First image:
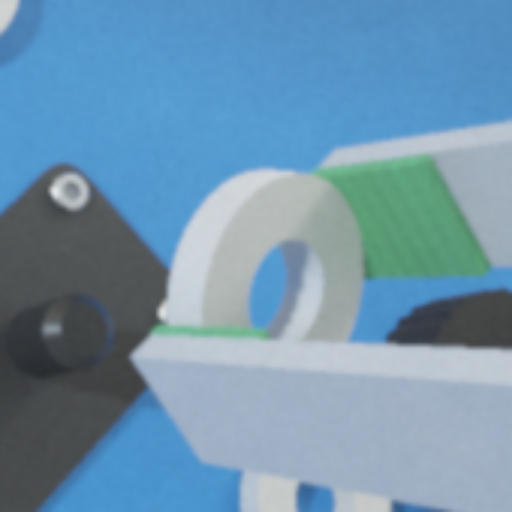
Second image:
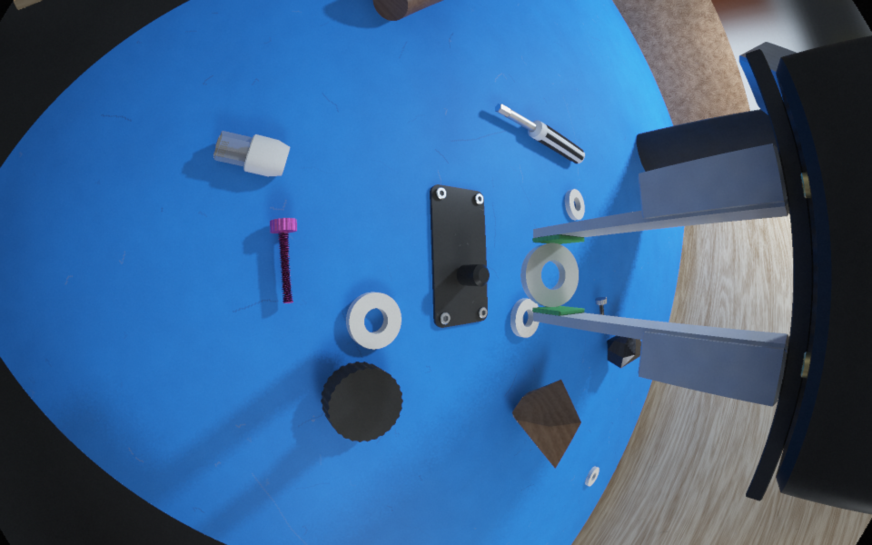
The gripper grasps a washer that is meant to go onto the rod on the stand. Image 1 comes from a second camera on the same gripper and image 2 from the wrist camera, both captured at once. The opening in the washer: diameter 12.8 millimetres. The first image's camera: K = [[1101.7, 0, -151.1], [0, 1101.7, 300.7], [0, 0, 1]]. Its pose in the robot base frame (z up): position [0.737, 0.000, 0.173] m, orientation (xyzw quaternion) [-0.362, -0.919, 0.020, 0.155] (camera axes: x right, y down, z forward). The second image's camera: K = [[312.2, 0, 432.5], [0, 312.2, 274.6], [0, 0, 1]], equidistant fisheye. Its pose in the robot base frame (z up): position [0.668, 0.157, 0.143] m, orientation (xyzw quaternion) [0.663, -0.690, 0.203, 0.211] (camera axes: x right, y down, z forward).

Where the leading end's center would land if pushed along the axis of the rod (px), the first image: (84, 330)
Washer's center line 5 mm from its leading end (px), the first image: (285, 293)
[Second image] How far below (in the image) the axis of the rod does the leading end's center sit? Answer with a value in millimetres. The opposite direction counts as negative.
-0.1
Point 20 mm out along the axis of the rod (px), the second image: (511, 275)
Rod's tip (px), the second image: (484, 275)
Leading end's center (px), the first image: (249, 286)
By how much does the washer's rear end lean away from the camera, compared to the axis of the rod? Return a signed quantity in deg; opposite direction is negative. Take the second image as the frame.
-24
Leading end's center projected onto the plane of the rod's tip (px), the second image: (484, 275)
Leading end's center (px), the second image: (547, 275)
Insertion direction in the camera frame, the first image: [-0.27, 0.15, 0.95]
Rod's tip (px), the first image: (84, 330)
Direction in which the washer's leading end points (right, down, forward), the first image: [-0.50, -0.17, 0.85]
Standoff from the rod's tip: 41.6 mm
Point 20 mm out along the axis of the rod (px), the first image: (153, 311)
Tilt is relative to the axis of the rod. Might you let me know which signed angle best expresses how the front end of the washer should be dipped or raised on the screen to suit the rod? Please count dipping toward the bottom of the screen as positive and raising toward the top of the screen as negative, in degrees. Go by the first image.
+21°
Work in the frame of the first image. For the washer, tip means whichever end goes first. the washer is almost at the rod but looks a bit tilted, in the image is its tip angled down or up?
its tip is angled up.
